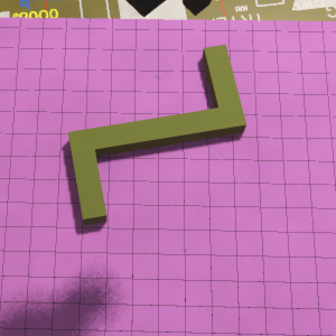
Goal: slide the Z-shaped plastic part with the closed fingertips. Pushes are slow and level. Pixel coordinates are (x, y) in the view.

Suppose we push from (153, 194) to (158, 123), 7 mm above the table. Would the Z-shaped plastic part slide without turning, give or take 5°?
Yes

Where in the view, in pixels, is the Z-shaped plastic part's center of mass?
(156, 132)

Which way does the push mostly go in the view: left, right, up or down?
up
